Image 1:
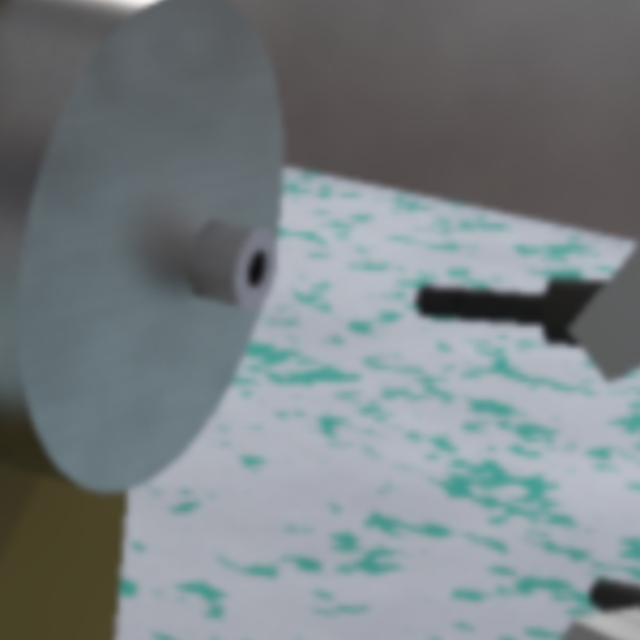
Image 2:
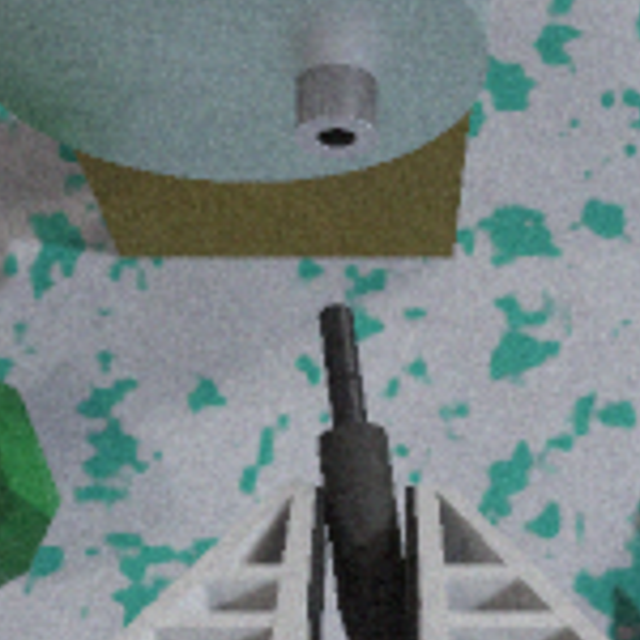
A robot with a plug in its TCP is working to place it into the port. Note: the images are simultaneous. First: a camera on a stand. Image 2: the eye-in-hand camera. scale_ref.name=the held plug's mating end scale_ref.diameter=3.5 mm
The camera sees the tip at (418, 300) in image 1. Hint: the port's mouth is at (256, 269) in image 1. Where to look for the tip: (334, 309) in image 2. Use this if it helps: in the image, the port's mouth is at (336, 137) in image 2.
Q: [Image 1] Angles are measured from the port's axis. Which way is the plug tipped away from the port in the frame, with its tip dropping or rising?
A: dropping
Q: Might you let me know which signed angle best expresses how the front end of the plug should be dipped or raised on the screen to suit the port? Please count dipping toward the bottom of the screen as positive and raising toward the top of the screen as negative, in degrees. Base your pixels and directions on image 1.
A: -7.9°
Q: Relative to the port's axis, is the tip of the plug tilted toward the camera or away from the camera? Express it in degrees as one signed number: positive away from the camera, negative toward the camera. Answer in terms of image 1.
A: -5.6
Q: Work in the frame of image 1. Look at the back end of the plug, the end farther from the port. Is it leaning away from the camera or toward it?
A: Away
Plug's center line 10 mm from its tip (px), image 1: (512, 307)
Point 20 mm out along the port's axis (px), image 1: (426, 307)
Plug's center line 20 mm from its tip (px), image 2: (359, 493)
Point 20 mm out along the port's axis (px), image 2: (335, 319)
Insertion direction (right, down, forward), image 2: [0.00, -0.98, 0.20]
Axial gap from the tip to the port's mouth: 19 mm
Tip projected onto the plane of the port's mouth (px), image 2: (336, 135)
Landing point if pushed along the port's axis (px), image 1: (257, 264)
